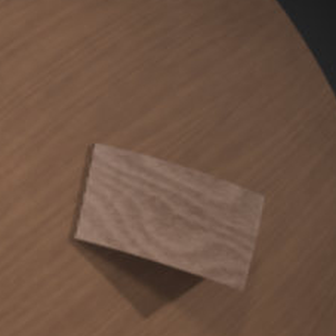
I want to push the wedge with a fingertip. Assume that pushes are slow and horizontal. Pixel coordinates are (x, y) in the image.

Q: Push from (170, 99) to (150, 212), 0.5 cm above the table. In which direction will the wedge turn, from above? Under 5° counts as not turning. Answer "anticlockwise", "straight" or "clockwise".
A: anticlockwise
